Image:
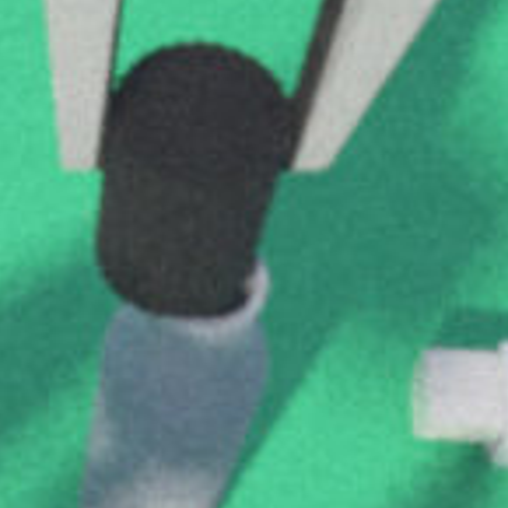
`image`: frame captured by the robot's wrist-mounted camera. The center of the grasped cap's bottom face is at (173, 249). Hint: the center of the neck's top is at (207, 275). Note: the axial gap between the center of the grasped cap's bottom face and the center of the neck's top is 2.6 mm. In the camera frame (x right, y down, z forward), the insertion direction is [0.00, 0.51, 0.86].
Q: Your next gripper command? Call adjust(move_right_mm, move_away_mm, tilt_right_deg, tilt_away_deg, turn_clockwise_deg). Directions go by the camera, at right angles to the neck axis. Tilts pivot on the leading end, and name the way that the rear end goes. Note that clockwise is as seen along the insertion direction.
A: adjust(5.0, -1.0, 0, 0, 0)
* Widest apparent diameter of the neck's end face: 123 px
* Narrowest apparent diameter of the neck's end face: 105 px
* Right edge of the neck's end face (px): (267, 289)
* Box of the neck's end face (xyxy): [146, 222, 268, 329]
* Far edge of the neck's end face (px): (219, 224)
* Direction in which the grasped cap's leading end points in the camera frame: [0.00, 0.51, 0.86]
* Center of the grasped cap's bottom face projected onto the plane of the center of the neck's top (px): (170, 259)
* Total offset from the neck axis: 5.0 mm
